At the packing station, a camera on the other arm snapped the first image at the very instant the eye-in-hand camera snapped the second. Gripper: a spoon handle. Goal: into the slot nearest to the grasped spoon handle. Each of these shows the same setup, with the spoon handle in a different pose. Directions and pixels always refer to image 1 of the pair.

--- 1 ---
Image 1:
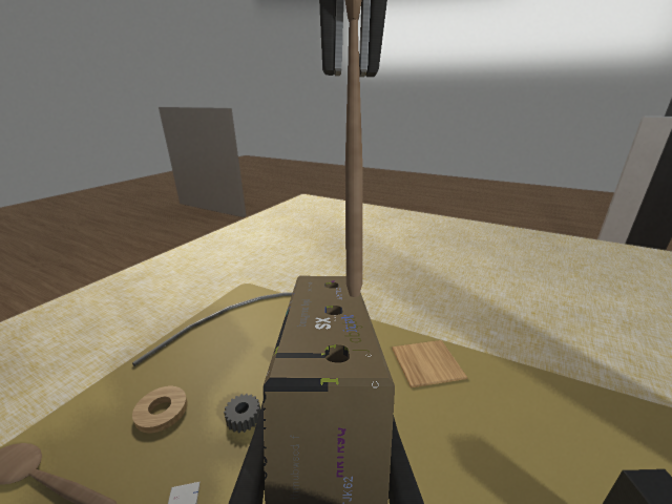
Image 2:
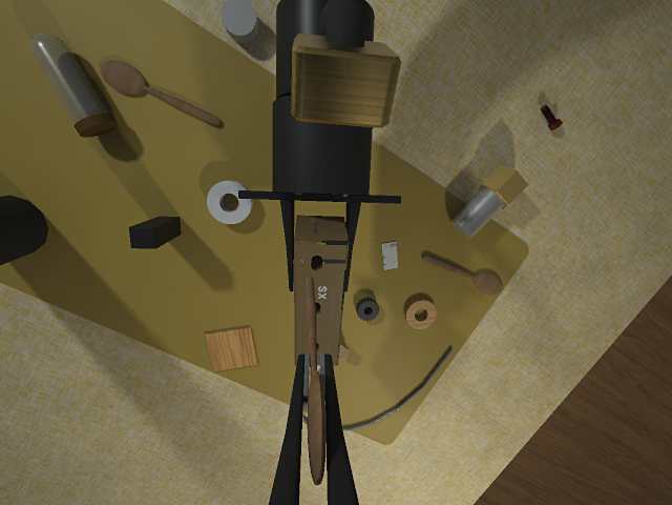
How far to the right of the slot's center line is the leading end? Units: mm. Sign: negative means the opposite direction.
5
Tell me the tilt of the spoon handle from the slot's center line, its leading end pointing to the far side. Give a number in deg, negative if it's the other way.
2
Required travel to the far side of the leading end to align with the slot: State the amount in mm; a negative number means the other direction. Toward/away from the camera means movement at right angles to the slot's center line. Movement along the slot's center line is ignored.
0
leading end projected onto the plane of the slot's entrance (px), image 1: (352, 353)
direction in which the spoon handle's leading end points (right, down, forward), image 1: [0.01, 0.98, 0.20]
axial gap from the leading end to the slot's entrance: 20 mm

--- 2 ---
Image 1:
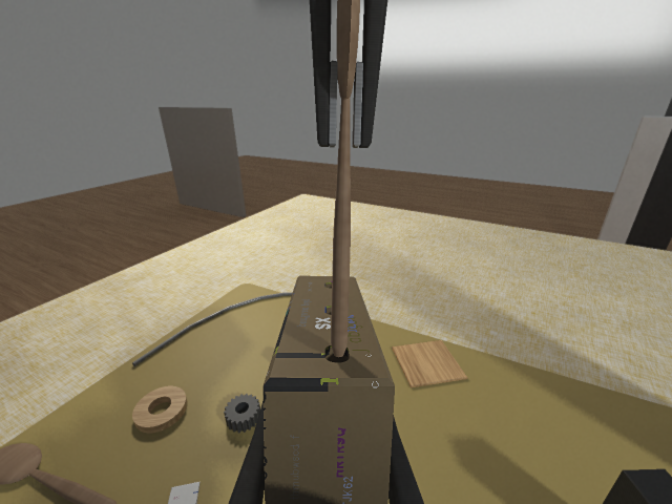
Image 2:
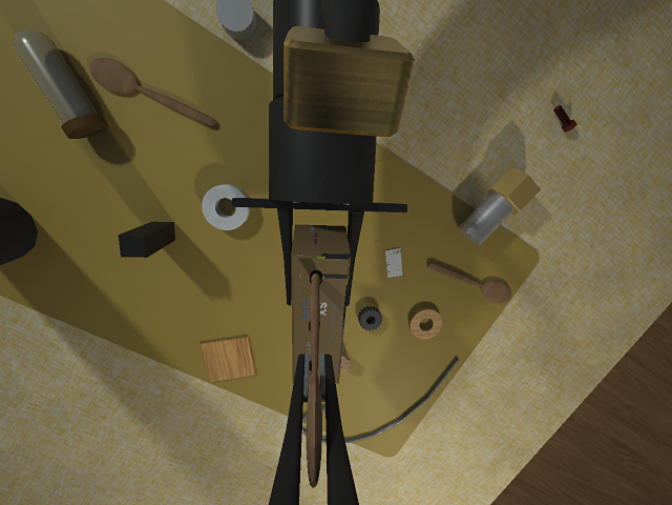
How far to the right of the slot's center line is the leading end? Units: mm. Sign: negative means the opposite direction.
0
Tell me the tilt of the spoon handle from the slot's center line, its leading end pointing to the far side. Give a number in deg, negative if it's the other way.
0
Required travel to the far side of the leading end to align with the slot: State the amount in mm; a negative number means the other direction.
1
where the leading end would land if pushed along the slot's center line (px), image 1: (338, 355)
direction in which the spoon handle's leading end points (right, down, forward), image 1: [-0.02, 0.98, 0.18]
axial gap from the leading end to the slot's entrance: 1 mm

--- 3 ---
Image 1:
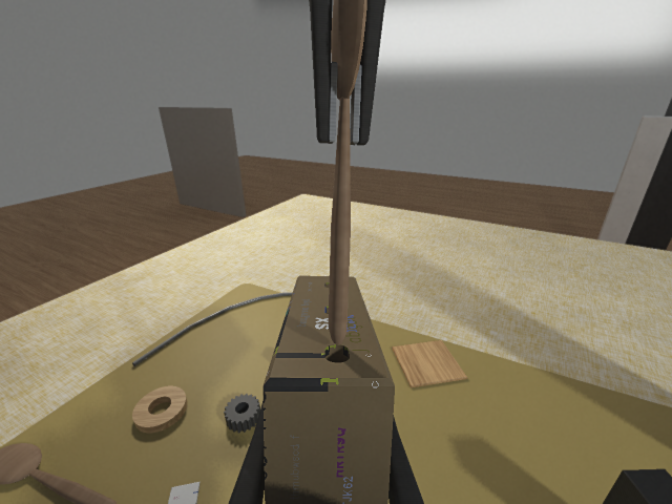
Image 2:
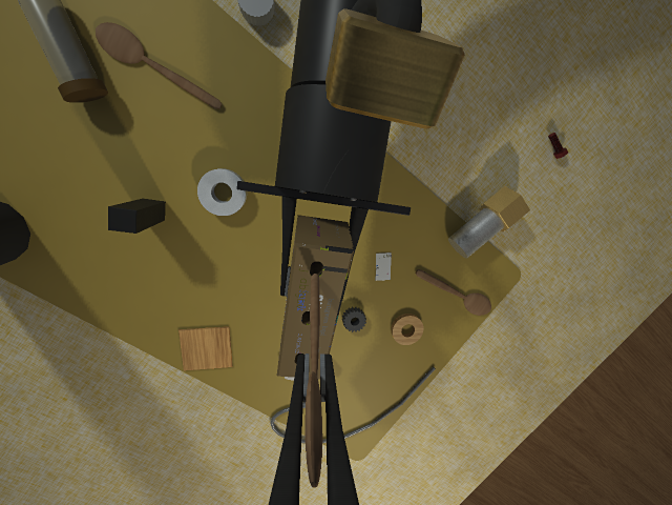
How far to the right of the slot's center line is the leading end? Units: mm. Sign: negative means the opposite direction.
0
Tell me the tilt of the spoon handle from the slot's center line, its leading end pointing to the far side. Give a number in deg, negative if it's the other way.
0
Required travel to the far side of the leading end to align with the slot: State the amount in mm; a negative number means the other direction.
-4
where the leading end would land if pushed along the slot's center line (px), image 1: (336, 347)
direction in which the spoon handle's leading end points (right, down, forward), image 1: [-0.03, 0.99, 0.17]
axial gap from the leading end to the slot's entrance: 2 mm

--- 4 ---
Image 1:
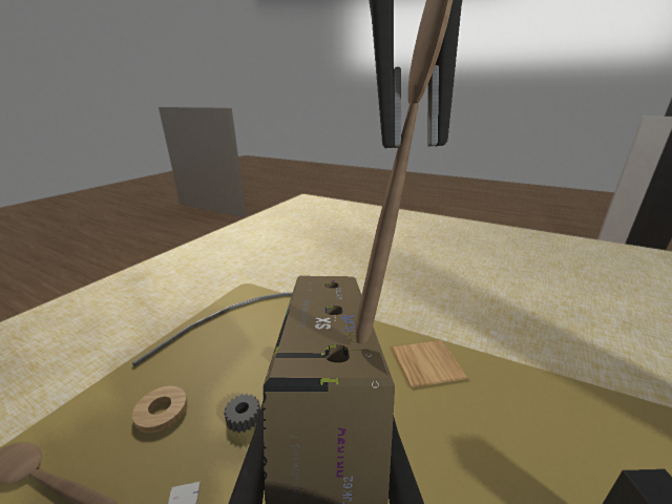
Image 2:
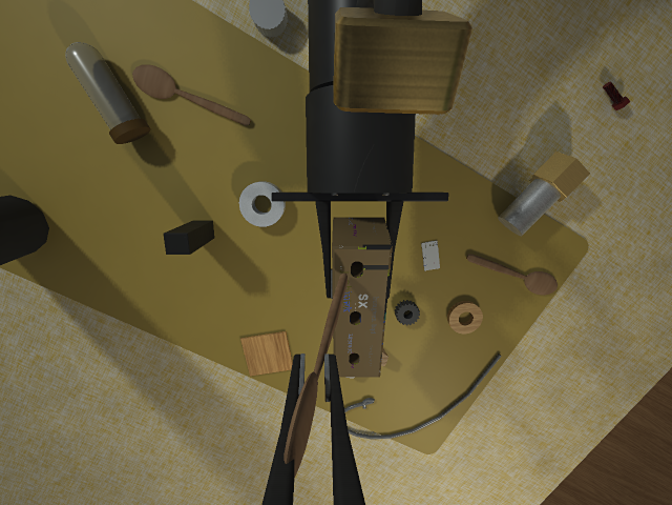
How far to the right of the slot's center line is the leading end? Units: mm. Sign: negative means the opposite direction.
8
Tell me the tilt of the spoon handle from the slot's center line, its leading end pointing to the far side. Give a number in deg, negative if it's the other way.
-2
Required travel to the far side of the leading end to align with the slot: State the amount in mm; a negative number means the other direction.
-4
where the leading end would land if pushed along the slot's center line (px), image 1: (359, 348)
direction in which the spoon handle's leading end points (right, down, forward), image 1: [-0.20, 0.97, 0.15]
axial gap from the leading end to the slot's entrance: 3 mm

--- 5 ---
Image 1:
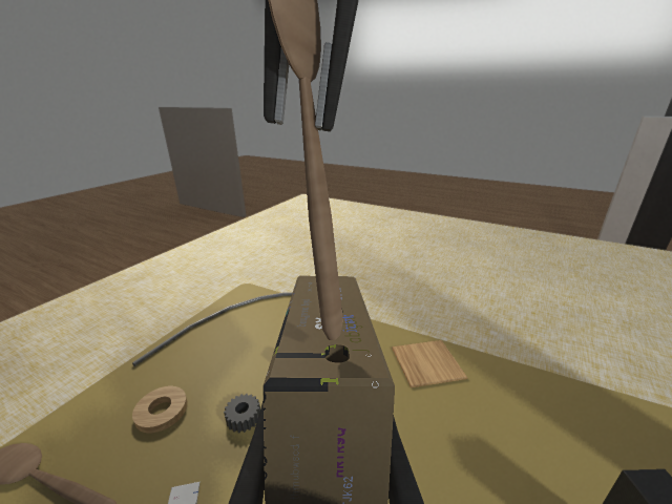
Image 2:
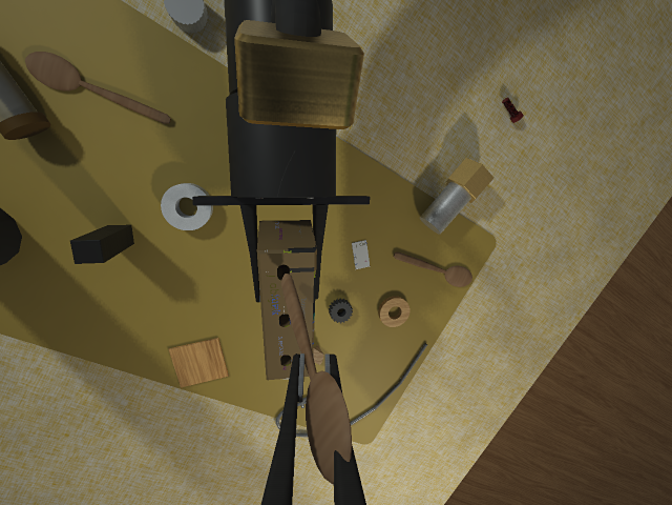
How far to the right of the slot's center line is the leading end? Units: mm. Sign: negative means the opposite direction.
-1
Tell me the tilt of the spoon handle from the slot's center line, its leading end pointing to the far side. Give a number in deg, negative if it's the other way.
0
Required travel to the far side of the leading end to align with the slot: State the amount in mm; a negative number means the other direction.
1
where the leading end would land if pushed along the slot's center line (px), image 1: (333, 354)
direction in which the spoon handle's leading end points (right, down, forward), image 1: [0.11, 0.98, 0.17]
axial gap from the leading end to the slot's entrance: 6 mm
